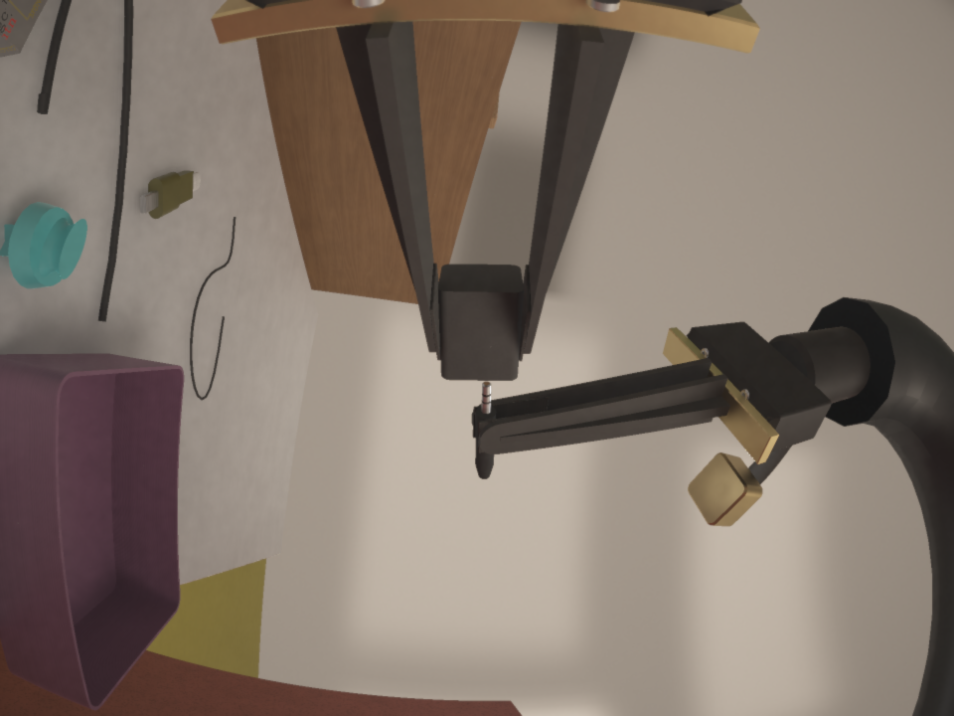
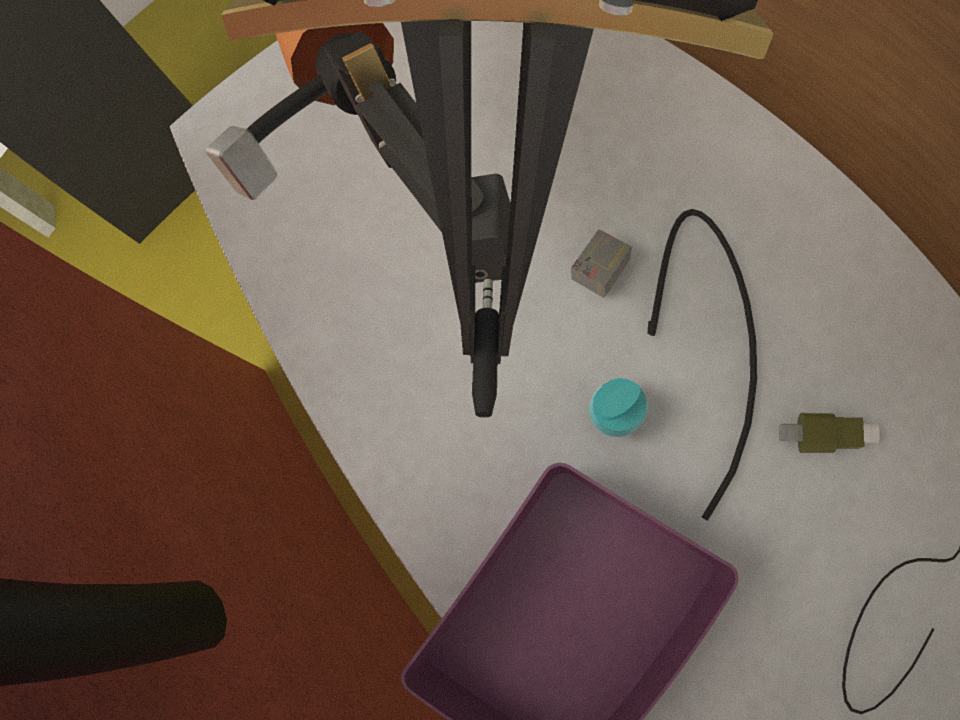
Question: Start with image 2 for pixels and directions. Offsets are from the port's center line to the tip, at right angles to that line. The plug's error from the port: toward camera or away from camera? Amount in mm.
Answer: Toward camera, 11.4 mm.
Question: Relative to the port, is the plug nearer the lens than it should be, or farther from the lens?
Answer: Nearer
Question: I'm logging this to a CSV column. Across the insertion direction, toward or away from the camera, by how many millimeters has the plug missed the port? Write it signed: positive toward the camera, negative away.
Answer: 11.4
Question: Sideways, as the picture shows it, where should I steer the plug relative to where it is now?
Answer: Further left
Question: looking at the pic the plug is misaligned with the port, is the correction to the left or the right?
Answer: to the left
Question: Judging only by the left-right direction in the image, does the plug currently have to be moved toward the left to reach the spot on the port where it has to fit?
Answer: Yes
